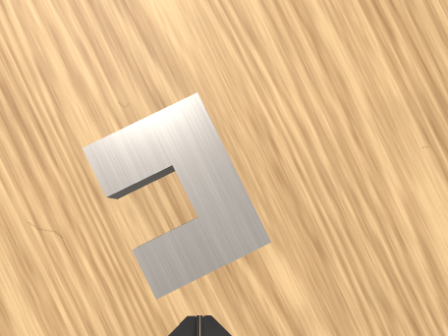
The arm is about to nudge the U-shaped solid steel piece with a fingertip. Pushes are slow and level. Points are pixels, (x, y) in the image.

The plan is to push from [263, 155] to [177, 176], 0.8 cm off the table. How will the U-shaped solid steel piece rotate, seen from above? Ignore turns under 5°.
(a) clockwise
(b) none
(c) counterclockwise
c
